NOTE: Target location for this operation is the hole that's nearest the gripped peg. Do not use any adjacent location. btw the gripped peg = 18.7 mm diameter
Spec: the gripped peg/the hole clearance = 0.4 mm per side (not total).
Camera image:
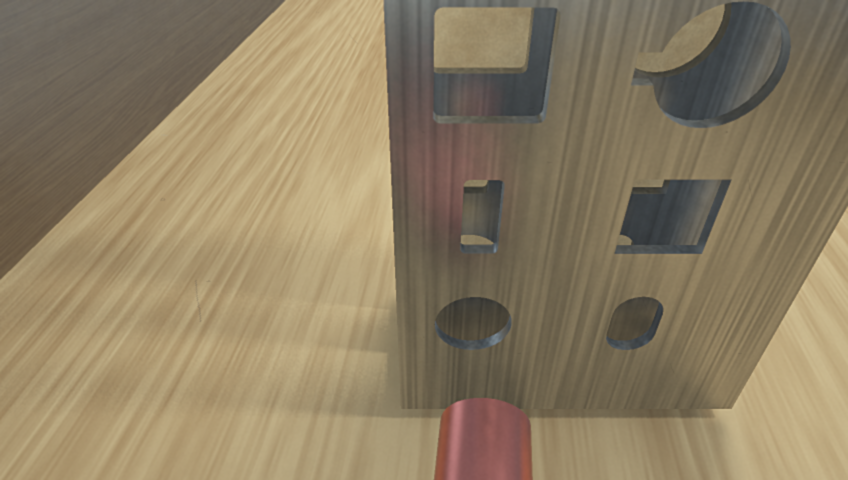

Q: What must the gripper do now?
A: Tilt the gripped peg's tail end 6.8° right, pivoting on its tip. Shift the gripped peg 1 mm left and 3 mm farther from the camera. Then guide it straight in.
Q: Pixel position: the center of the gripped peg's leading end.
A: (485, 425)
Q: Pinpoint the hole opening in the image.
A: (473, 324)
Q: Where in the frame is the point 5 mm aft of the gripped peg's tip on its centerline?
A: (484, 447)
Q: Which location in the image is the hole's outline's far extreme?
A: (475, 349)
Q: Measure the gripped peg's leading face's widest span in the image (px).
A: 91 px
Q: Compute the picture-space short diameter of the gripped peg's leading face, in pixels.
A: 52 px
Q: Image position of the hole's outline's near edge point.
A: (470, 297)
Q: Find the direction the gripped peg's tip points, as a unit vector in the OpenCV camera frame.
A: [0.12, -0.62, 0.77]
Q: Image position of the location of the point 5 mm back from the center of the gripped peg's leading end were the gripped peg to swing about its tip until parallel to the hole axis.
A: (487, 447)
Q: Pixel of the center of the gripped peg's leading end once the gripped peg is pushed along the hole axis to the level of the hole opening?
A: (474, 314)
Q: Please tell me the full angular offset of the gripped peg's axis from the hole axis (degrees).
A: 6.8°
